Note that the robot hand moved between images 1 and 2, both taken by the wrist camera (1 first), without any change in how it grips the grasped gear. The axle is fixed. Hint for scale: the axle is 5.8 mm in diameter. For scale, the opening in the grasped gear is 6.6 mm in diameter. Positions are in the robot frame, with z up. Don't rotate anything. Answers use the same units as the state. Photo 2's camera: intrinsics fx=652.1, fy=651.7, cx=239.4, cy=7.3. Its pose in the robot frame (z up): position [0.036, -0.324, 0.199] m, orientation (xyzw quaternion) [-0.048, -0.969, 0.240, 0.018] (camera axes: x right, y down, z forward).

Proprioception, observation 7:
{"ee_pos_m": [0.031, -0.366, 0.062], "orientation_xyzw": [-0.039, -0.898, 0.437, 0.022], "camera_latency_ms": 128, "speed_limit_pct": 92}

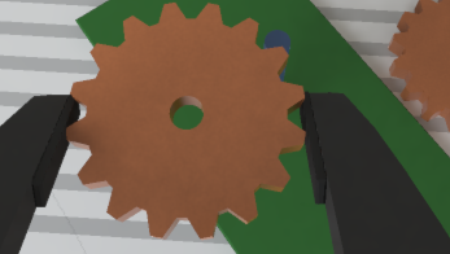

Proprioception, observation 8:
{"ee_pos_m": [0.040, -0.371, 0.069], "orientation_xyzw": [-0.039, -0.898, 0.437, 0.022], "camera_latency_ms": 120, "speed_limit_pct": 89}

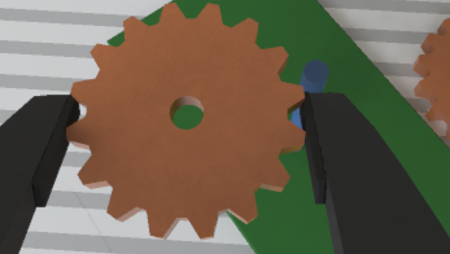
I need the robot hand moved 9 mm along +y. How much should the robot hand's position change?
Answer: [0.000, 0.009, 0.000]
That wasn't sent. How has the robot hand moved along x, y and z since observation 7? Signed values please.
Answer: [0.009, -0.005, 0.007]
